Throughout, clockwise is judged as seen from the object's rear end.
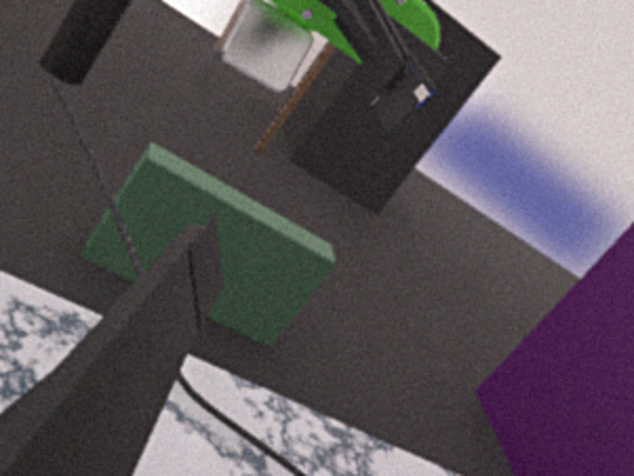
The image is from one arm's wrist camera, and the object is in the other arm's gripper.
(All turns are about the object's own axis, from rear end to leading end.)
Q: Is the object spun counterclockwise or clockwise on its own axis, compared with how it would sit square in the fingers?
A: Counterclockwise
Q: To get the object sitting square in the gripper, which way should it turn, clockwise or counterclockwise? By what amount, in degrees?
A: Clockwise, 6°
